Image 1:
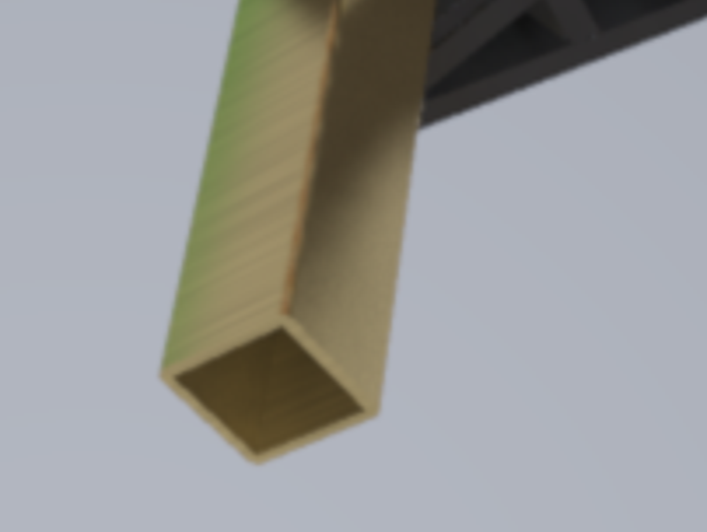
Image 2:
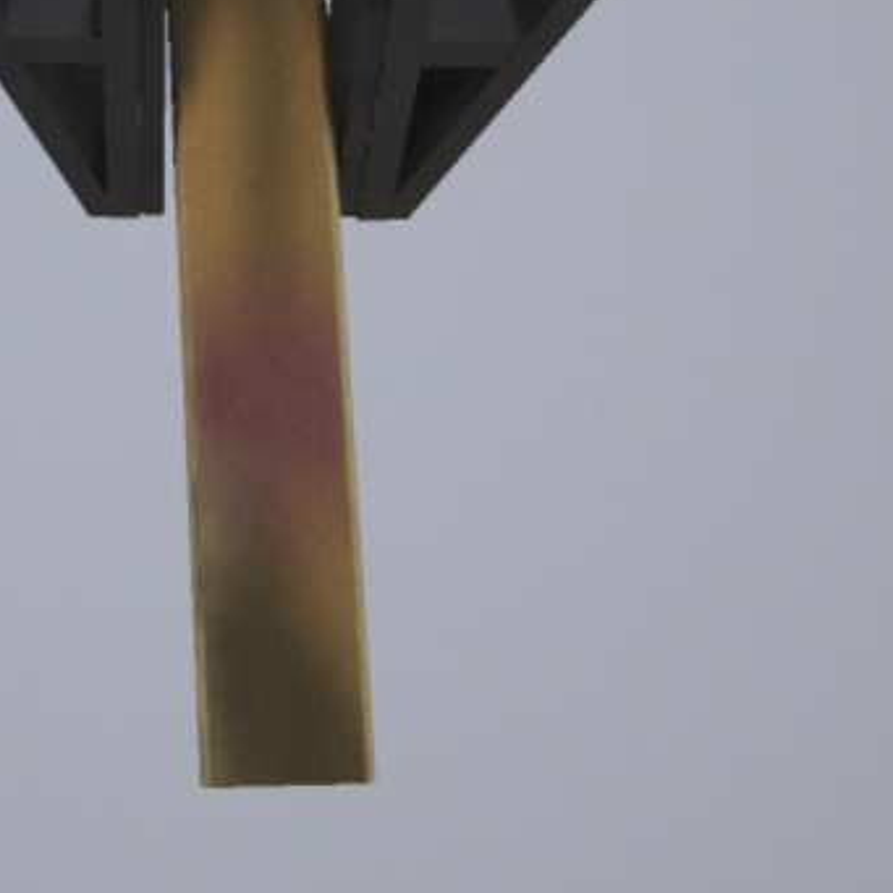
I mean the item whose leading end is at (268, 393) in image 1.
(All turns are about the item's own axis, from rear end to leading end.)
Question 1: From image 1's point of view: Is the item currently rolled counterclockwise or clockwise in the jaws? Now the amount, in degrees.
4 deg counterclockwise
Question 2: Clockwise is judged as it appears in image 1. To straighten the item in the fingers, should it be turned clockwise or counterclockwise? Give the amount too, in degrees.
4 deg clockwise
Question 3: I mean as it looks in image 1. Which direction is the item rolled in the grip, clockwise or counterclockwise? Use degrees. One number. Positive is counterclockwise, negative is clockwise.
4
